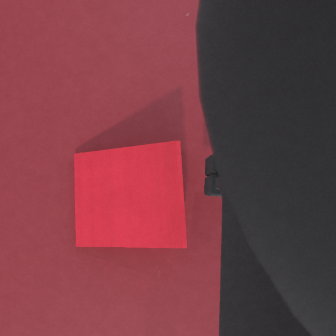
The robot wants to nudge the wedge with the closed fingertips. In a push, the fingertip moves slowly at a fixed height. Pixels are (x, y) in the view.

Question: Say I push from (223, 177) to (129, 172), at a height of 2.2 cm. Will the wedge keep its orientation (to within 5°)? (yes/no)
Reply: no

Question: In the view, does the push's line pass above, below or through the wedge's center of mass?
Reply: Above it

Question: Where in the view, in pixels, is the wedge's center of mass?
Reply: (140, 195)

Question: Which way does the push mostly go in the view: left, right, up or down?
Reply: left
